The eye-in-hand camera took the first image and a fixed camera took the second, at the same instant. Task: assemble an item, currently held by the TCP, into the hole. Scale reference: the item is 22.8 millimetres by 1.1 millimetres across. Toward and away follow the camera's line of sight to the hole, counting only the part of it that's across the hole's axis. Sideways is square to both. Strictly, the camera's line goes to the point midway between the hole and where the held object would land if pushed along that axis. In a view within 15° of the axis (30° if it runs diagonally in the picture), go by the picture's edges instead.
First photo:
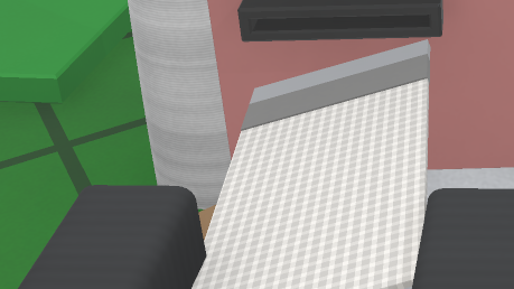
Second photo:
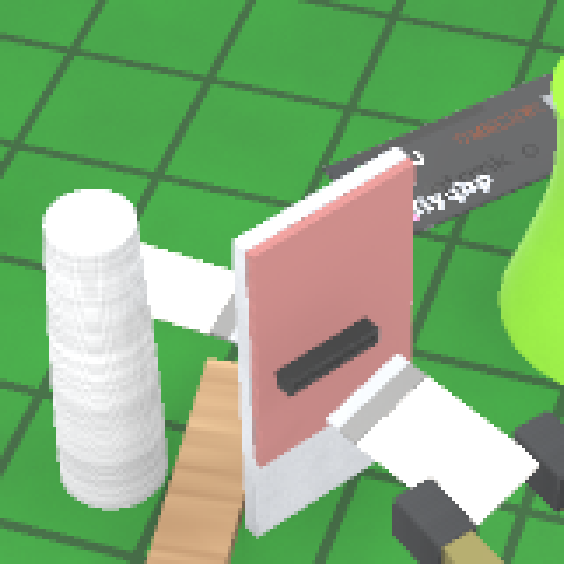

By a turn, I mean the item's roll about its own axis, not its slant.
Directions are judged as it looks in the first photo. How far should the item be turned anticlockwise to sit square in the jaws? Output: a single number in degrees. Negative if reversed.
-15
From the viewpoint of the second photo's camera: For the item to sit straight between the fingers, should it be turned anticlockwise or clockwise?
clockwise
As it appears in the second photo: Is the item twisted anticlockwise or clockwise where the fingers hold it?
anticlockwise
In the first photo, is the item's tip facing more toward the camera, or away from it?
away
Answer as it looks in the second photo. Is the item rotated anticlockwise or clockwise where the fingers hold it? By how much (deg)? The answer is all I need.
anticlockwise, 15 degrees
